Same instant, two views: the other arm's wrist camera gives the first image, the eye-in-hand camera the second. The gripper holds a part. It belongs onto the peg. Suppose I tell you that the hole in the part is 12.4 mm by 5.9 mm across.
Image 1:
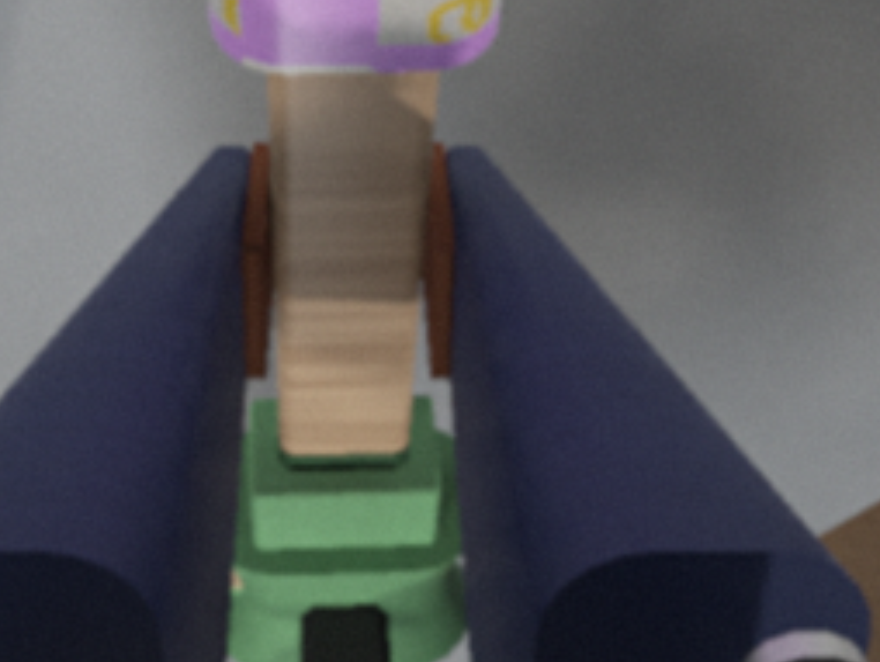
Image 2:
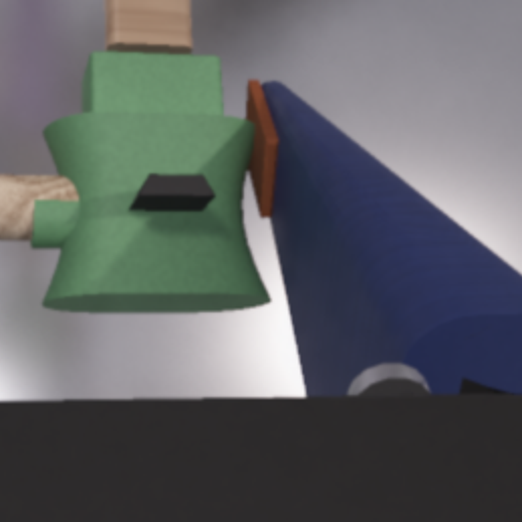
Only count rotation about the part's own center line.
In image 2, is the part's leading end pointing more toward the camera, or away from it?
Away
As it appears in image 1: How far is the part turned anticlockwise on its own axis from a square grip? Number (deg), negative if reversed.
9
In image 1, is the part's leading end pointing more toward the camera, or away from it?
Toward
